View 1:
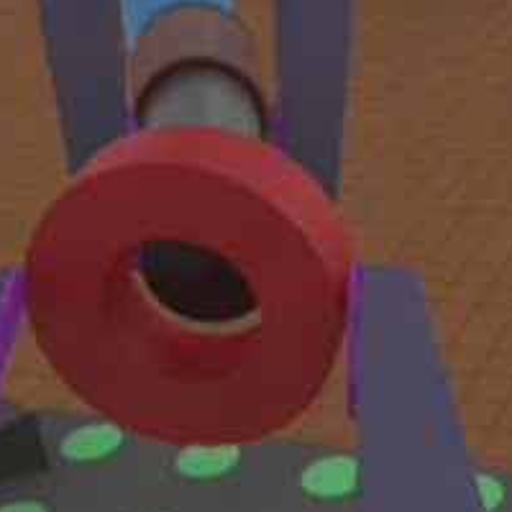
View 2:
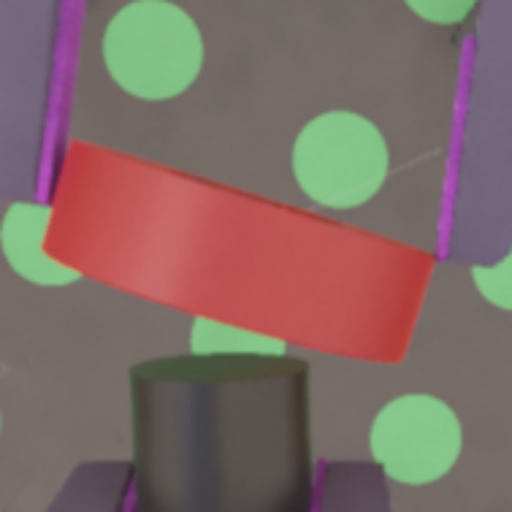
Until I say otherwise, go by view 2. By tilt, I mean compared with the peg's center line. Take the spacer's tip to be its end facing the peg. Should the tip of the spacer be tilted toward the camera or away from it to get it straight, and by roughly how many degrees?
Away from the camera, 1.8°

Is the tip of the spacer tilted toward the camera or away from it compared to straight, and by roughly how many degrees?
Toward the camera, 1.8°

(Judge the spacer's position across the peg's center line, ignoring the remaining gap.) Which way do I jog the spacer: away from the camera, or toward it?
away

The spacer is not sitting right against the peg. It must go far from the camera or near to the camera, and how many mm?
Far from the camera, by 2.2 mm.

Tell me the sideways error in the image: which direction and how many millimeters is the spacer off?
Right, 0.9 mm

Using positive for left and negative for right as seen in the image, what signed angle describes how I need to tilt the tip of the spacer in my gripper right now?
-18.6°
